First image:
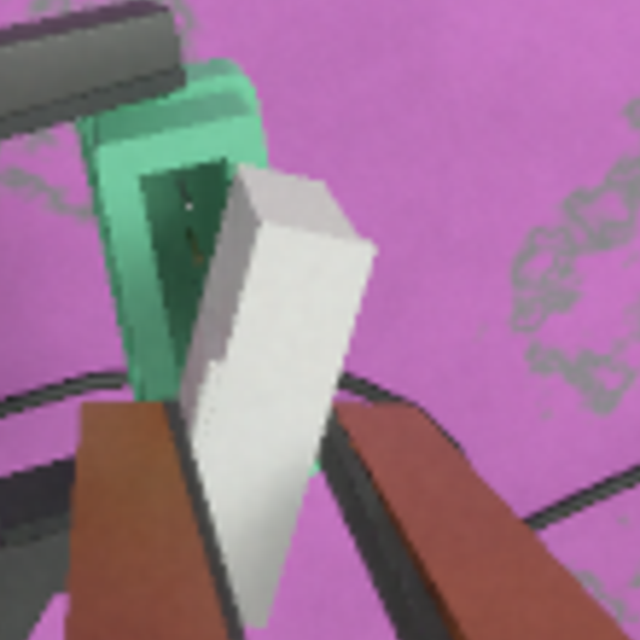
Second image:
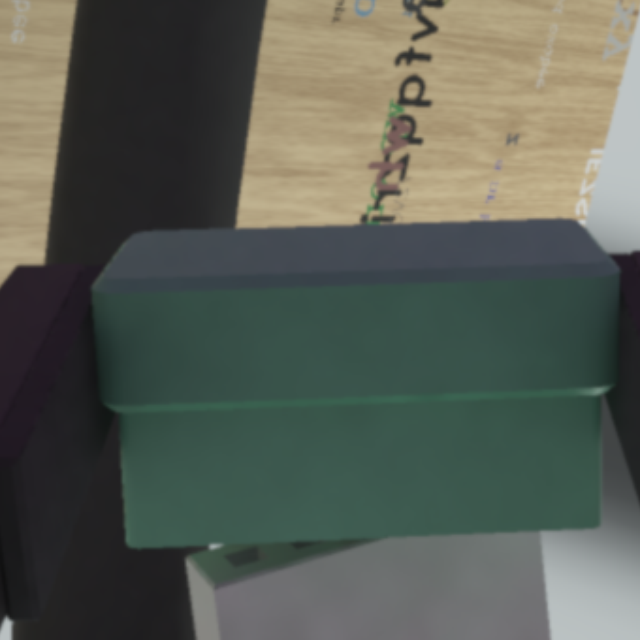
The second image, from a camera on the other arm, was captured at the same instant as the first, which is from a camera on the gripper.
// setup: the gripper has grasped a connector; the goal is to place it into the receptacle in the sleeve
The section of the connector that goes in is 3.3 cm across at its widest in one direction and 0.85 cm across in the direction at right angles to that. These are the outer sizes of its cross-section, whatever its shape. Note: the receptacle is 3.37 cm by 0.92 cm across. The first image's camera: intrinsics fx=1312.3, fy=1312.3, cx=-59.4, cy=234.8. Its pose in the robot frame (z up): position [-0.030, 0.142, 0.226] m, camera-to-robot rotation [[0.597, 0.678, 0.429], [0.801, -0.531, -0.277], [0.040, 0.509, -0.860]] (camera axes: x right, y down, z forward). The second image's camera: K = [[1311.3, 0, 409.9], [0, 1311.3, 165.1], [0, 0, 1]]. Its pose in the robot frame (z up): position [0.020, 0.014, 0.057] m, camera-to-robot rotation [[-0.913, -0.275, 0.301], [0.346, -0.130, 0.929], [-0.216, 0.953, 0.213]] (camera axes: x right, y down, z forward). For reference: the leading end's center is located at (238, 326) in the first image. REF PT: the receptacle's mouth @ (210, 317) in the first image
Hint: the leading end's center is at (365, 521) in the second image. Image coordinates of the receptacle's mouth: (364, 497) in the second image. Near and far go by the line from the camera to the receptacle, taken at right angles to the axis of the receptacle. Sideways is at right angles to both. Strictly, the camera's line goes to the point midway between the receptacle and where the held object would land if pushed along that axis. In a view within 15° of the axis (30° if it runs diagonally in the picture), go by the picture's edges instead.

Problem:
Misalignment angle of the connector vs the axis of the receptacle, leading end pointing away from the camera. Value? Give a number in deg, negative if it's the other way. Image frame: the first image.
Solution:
5.2
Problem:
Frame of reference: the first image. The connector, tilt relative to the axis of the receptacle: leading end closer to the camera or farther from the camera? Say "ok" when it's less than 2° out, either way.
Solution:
farther
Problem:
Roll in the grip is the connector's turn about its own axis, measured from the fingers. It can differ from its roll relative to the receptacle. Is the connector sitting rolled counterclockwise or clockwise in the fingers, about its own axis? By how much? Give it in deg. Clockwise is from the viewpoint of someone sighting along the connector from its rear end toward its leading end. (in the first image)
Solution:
clockwise, 11.2°
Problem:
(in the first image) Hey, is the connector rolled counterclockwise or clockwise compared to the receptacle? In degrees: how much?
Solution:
clockwise, 23.7°
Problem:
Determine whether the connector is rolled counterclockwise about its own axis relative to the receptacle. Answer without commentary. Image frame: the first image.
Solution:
no
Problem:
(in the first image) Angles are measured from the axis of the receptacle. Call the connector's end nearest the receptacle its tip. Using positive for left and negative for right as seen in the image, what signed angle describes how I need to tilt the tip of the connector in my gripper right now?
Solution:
2.5°
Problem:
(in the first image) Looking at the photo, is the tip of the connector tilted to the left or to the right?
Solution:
To the right.
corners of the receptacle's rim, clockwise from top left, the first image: (137, 175), (227, 157), (279, 450), (195, 465)
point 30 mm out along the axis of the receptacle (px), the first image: (254, 449)
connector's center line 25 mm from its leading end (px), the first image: (259, 417)
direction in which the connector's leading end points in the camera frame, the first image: [0.15, -0.24, 0.96]
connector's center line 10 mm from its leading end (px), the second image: (376, 621)
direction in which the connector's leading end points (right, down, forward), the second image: [-0.11, -0.99, -0.12]
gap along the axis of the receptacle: 3.5 mm
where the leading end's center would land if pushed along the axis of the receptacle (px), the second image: (364, 486)
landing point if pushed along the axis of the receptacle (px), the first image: (233, 313)
